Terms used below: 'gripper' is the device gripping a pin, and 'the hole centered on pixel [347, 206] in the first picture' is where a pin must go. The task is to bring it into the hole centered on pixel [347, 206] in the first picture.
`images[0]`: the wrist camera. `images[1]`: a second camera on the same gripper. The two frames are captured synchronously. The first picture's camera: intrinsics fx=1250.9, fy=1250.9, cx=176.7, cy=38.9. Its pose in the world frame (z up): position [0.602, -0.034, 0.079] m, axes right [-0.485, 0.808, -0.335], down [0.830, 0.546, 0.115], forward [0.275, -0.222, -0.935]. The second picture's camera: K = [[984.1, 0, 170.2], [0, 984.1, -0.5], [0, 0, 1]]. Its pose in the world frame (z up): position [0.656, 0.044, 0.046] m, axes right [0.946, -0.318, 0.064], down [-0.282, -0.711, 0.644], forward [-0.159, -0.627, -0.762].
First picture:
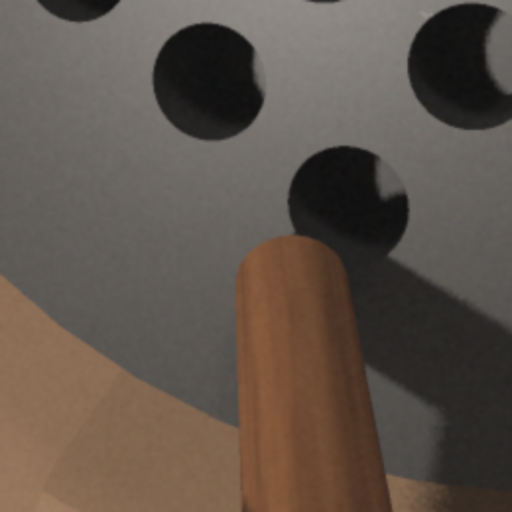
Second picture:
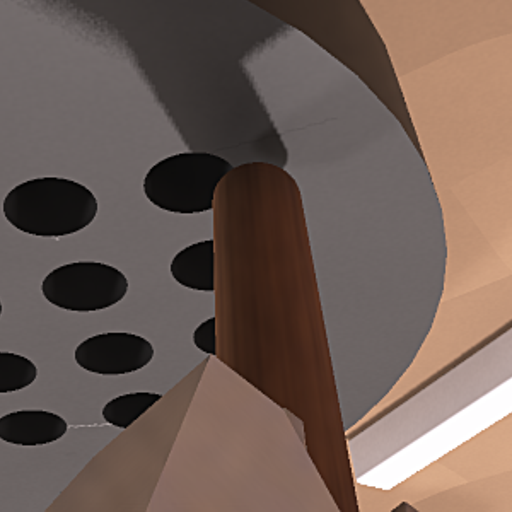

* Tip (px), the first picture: (291, 285)
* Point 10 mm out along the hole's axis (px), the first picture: (320, 237)
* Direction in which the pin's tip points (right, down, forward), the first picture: [0.03, -0.33, 0.94]
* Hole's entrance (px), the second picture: (190, 183)
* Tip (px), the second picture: (256, 201)
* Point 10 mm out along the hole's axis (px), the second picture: (198, 260)
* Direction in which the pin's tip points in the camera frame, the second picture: [0.03, -0.33, 0.94]
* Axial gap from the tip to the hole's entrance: 5 mm
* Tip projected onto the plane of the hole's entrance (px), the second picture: (251, 167)
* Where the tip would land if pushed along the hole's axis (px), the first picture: (304, 269)
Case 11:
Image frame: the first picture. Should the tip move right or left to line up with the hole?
Right
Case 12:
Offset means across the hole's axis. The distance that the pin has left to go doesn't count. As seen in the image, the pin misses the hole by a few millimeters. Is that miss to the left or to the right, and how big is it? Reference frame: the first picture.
To the left, 4 mm
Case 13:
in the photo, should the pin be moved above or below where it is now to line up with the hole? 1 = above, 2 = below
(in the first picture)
1
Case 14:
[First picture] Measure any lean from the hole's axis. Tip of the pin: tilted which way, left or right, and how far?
17.4° to the left
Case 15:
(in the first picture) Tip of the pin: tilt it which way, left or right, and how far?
17.4° to the right
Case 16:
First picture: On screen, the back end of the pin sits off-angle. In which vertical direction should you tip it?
Up
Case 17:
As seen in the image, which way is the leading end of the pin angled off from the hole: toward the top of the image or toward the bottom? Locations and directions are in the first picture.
top
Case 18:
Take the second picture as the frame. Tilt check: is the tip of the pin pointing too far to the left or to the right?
right
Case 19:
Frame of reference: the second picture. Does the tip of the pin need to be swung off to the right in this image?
No.
